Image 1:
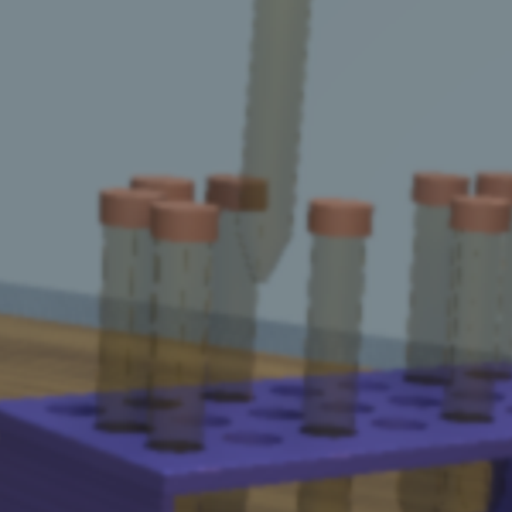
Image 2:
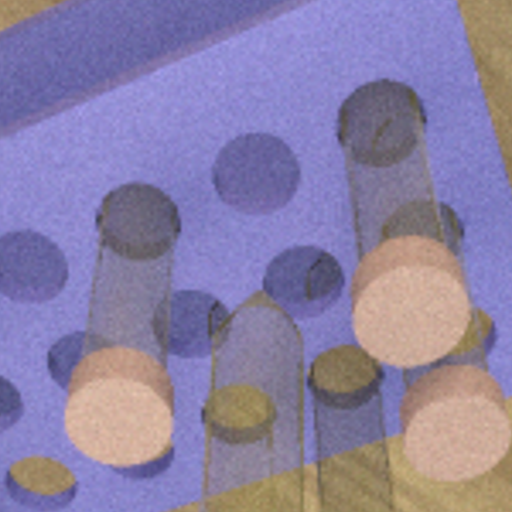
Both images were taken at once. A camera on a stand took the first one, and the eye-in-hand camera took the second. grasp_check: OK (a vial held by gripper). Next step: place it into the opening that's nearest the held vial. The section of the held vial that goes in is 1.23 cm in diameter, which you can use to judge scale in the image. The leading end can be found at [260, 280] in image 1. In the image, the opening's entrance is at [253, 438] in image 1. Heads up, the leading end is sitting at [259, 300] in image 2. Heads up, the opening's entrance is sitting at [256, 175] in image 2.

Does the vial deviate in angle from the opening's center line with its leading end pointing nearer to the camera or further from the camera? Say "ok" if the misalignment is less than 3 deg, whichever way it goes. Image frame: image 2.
ok
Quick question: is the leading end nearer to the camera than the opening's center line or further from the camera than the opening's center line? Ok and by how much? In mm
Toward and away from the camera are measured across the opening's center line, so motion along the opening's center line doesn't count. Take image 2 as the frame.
0.0 mm
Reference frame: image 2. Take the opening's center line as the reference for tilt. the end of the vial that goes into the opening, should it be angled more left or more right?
left
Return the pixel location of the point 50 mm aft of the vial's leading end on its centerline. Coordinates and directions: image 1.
[278, 58]
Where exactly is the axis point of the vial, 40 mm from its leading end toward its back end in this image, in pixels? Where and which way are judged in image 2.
[252, 484]
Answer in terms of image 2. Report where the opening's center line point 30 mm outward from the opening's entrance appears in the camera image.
[258, 275]
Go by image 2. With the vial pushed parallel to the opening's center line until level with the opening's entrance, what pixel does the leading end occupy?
[257, 174]
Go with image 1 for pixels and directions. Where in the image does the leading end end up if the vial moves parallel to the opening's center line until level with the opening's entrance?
[252, 438]
